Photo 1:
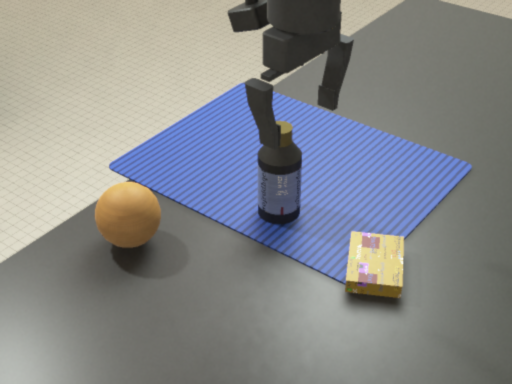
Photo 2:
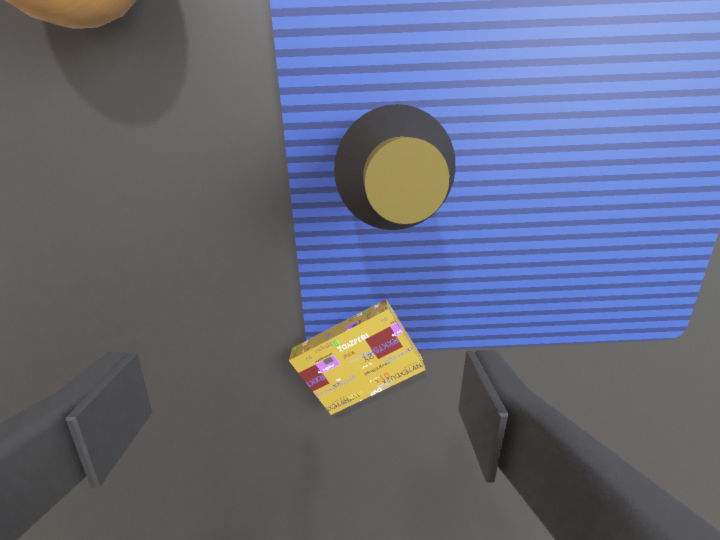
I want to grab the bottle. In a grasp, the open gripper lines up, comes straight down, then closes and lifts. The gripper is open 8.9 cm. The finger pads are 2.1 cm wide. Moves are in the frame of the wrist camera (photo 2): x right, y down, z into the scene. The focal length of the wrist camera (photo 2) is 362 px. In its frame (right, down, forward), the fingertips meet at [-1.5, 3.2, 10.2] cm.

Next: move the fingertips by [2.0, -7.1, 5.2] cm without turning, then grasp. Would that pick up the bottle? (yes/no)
yes
